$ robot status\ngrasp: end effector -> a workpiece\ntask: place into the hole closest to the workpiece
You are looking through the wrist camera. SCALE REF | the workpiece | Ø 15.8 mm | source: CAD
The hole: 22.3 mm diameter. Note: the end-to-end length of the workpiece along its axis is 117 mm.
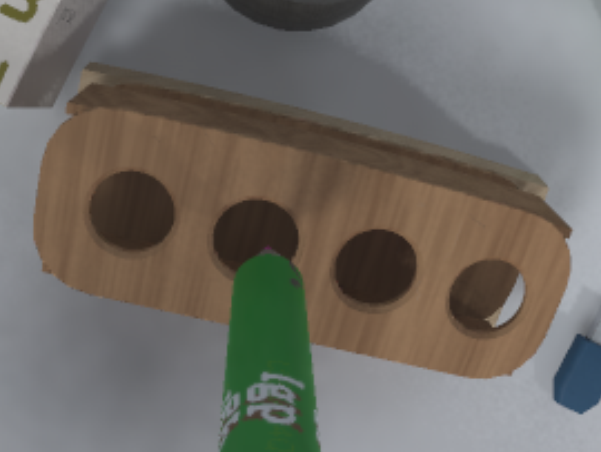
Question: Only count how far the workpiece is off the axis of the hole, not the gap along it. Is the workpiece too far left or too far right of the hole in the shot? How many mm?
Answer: Right, 3 mm
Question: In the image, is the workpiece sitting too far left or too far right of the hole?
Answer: Right
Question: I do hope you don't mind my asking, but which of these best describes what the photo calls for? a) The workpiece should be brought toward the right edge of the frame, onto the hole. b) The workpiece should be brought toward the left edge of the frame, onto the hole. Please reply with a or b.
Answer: b
